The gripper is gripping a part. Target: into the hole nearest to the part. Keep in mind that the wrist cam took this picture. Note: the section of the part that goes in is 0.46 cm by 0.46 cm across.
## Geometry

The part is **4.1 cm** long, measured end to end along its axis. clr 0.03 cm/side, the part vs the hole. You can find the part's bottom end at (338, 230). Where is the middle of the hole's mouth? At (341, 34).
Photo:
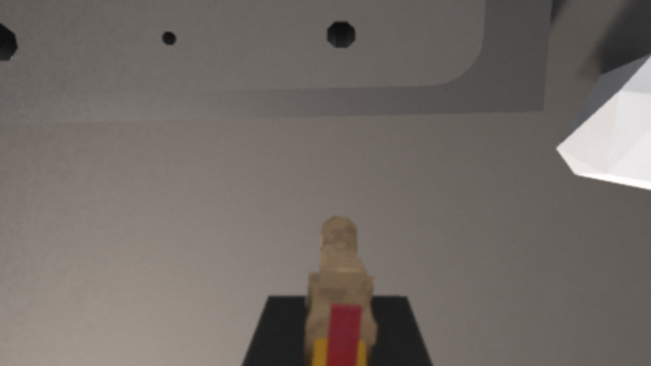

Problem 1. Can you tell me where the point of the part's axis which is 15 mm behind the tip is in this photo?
(338, 293)
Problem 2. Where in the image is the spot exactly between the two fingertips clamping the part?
(337, 321)
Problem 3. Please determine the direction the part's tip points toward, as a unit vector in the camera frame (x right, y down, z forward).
[-0.02, -0.51, 0.86]
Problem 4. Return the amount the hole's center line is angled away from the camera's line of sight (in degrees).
21.8
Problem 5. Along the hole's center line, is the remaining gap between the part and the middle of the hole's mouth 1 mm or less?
No
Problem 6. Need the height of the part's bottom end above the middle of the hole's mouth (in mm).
68.3
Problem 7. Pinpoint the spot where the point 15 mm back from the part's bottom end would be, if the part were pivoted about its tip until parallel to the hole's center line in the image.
(338, 297)
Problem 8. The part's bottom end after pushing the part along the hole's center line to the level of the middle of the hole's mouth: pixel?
(340, 34)
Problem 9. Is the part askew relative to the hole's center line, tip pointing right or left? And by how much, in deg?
0.1° right
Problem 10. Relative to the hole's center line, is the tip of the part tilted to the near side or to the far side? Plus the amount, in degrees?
2.2° to the far side
